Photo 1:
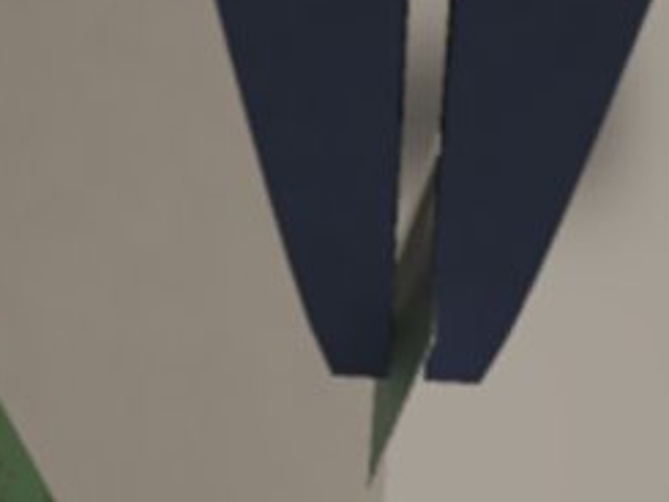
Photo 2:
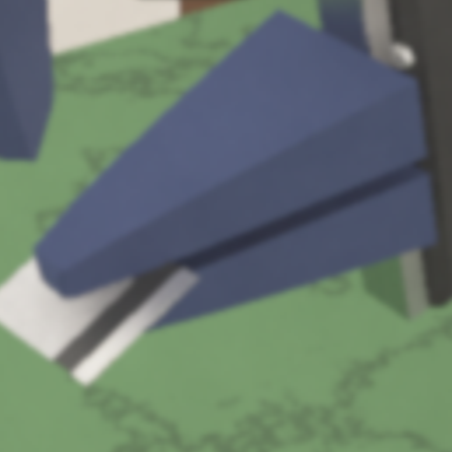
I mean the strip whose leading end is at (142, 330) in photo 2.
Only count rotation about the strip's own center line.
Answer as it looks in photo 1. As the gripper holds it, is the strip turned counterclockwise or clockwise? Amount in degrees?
Clockwise, 13 deg
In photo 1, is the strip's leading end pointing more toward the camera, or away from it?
Away
